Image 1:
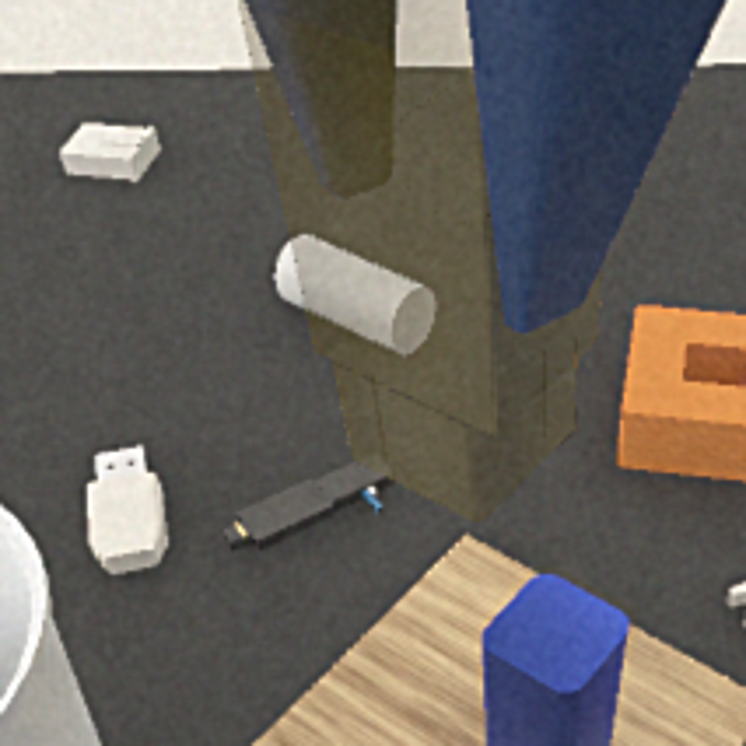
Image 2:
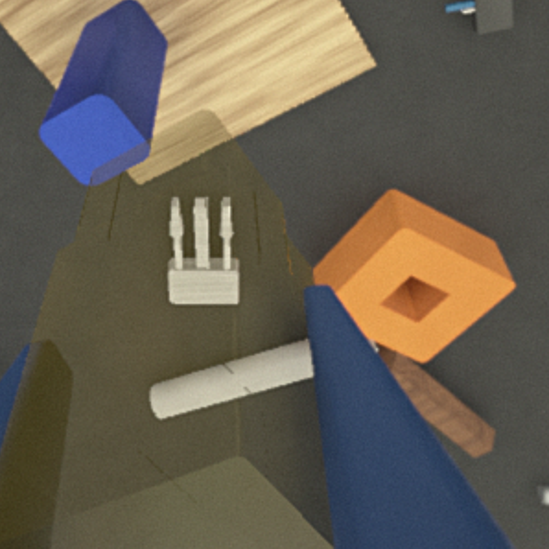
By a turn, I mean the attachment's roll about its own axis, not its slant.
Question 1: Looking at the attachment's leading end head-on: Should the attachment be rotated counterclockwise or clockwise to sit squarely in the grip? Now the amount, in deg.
15 deg counterclockwise
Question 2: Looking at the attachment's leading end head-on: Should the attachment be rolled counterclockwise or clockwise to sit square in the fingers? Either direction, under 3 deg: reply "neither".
Counterclockwise
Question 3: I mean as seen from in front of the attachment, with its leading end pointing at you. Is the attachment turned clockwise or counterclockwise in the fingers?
Clockwise
